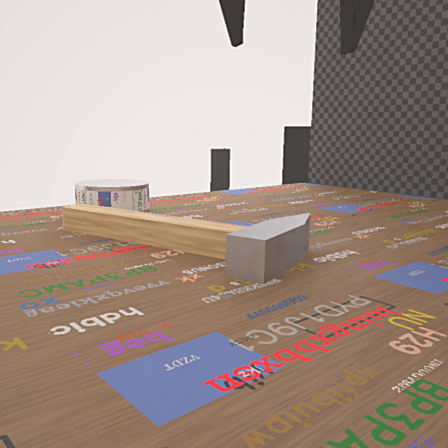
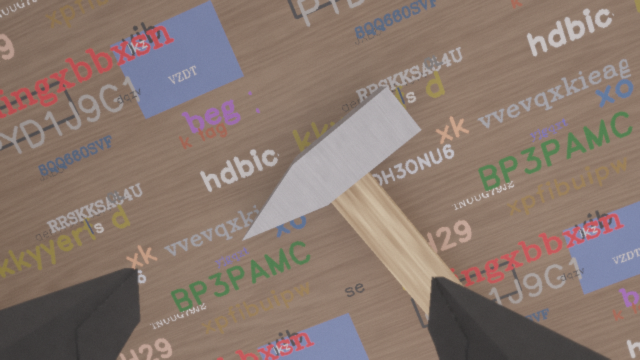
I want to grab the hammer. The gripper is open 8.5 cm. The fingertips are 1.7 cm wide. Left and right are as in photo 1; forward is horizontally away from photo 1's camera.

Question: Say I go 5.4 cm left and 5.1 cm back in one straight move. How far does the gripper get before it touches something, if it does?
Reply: All the way
